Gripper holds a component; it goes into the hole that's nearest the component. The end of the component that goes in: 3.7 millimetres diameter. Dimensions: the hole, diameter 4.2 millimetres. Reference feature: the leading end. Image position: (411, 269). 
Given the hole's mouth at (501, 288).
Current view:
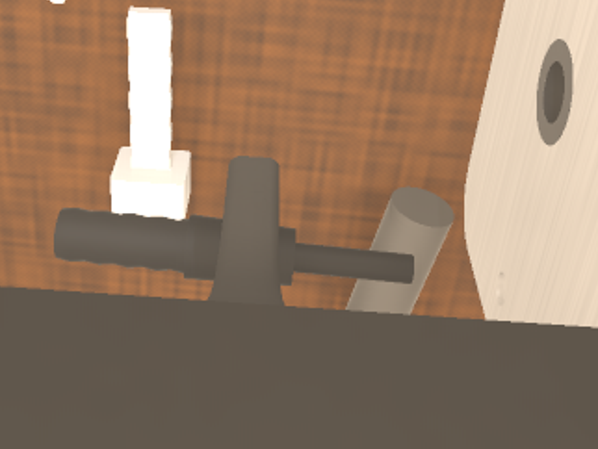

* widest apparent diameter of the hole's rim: 34 px
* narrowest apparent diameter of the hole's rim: 10 px
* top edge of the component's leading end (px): (412, 254)
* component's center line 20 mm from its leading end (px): (252, 252)
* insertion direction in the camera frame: [1.00, 0.07, -0.06]
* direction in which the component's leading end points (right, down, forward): [0.99, 0.09, -0.07]
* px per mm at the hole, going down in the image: 8.2
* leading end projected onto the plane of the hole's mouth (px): (502, 276)
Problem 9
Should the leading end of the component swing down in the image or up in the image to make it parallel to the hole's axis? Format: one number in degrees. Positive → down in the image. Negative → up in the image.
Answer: -1.2
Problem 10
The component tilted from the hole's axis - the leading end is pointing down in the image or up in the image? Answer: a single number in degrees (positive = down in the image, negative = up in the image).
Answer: 1.2
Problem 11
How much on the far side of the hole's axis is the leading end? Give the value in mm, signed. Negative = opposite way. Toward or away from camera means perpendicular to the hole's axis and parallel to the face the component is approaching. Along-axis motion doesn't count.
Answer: -0.4
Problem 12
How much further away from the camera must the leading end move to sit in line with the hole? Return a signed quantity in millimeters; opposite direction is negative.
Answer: 0.4
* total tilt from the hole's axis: 1.4°
